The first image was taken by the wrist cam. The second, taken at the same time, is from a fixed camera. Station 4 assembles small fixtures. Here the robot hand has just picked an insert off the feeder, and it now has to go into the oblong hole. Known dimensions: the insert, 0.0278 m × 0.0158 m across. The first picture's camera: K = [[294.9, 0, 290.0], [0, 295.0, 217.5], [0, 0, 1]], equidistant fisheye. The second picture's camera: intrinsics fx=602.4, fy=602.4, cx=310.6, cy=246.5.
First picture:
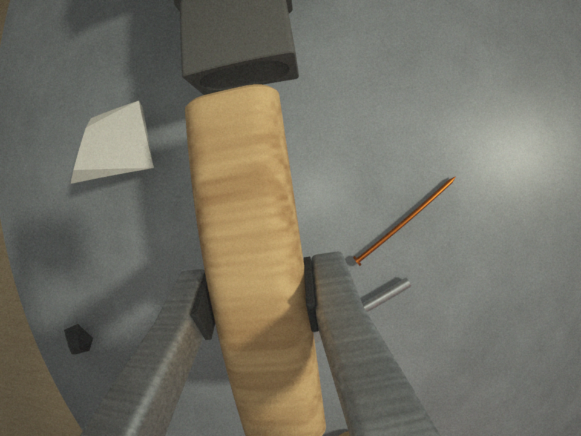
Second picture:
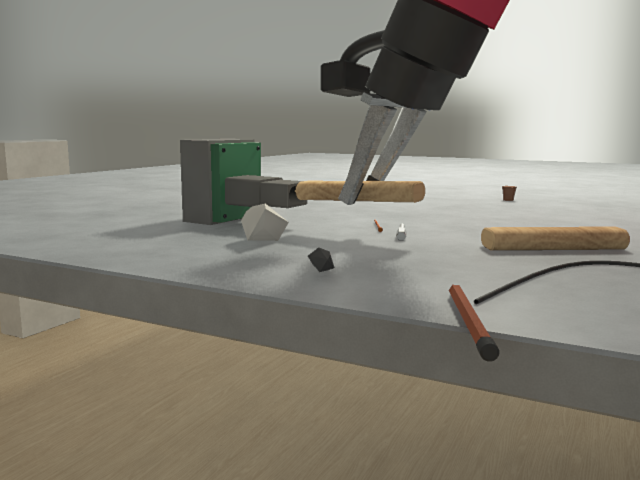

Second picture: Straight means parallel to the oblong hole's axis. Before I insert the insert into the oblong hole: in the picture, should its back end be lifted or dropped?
Dropped

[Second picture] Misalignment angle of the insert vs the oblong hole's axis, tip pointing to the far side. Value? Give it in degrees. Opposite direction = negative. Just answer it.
0

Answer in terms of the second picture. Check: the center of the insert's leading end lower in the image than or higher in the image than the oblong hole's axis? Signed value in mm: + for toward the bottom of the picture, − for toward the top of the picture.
-4.3

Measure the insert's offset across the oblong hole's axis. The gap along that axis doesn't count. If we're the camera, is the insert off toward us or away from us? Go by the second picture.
toward us

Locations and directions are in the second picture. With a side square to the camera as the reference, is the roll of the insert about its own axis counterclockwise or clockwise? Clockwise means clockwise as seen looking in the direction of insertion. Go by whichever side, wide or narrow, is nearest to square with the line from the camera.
counterclockwise
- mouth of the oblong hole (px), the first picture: [244, 76]
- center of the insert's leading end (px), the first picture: [230, 98]
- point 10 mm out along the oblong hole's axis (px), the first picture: [247, 105]
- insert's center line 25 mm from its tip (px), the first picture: [241, 183]
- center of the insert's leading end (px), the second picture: [303, 190]
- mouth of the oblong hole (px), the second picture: [297, 194]
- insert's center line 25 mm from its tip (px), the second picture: [328, 190]
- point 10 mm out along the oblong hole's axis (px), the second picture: [307, 195]
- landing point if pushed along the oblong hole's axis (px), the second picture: [295, 189]
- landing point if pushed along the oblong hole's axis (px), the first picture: [228, 73]
